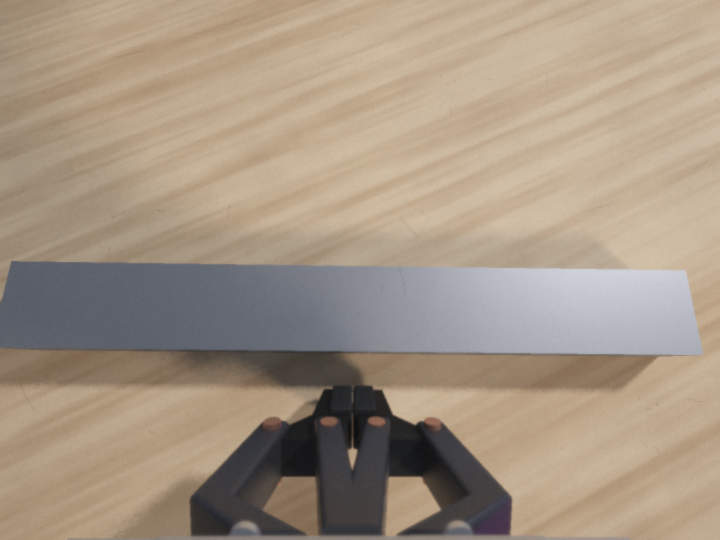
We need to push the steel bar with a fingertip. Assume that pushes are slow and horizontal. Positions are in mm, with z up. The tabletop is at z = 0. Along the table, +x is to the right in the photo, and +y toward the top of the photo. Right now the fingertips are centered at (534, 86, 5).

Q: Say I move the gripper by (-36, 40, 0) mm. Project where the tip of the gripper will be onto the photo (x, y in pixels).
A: (255, 289)

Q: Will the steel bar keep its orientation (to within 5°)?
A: No.
